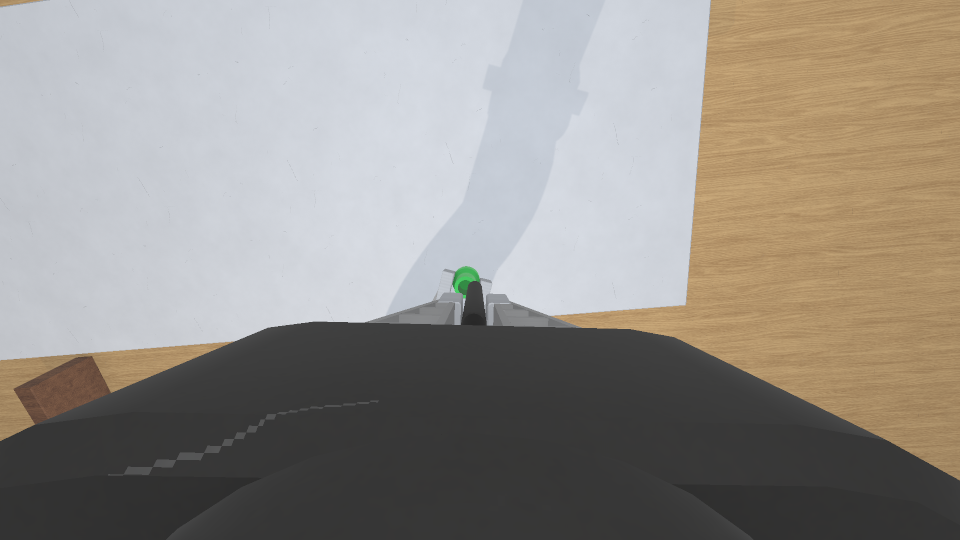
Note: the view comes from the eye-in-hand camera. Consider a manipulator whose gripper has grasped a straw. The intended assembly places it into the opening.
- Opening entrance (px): [465, 287]
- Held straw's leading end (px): [474, 287]
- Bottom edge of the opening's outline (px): [465, 295]
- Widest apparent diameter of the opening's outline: 15 px
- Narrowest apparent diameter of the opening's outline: 15 px
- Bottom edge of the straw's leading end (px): [474, 295]
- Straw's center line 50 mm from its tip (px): [474, 298]
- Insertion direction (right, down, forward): [-0.03, -0.09, 1.00]
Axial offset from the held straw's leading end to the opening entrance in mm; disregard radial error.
Can't tell exactly when looking along the axis: roughly 0 to 18 mm. A side view would help.
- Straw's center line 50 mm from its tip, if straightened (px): [475, 298]
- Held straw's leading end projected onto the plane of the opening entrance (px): [474, 287]
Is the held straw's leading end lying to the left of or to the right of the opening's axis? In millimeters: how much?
Right, 7 mm
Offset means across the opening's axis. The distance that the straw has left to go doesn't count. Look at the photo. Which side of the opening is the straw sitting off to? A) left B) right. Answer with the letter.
B
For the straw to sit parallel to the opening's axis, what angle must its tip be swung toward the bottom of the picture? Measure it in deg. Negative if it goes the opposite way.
0
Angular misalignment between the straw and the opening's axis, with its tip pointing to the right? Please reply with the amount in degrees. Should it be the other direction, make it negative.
1
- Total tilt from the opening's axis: 1°
